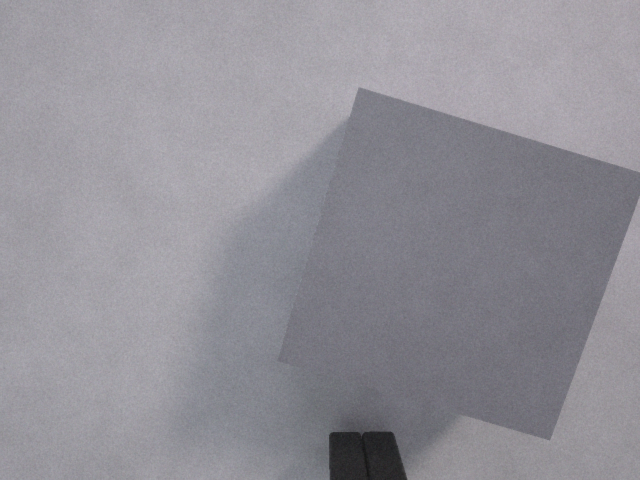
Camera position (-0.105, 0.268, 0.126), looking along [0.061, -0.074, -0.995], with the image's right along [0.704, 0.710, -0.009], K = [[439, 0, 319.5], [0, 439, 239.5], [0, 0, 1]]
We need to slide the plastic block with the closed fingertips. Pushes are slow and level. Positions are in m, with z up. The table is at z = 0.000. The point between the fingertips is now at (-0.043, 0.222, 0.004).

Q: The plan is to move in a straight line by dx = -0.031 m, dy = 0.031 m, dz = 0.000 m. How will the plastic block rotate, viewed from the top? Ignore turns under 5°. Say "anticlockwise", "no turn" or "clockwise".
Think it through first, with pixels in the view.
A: The push goes from (361, 459) to (364, 312).
In the view, it goes mostly up.
The center of mass is at (438, 260). Projected to the push's height, it's at (428, 254).
The push's line passes left of the center of mass.
Pushing up, left of the center of mass, turns it clockwise.
Answer: clockwise
